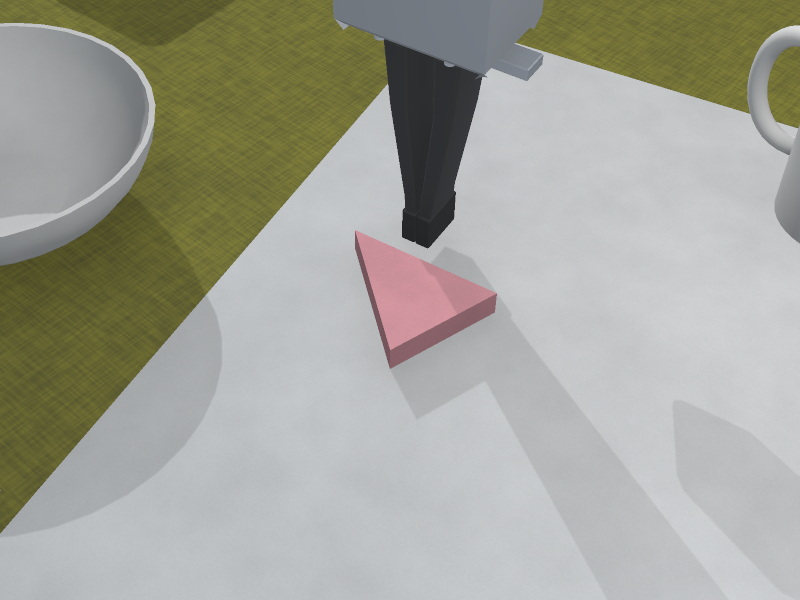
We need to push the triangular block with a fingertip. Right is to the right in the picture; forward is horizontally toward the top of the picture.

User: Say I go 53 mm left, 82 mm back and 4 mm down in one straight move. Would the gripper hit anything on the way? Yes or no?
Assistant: Yes
